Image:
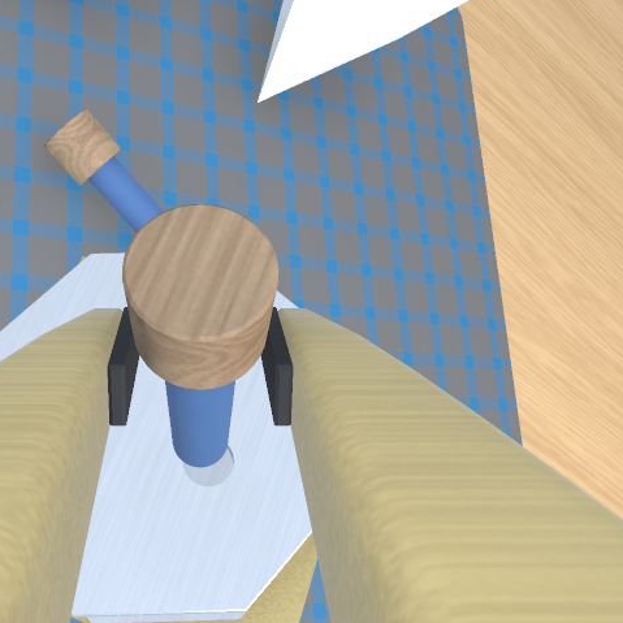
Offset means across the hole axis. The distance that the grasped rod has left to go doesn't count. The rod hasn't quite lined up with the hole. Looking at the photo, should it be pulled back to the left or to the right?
It should be pulled back to the right.
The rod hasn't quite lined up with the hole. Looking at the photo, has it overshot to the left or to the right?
It has overshot to the left.
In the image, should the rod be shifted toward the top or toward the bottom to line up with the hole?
Toward the top
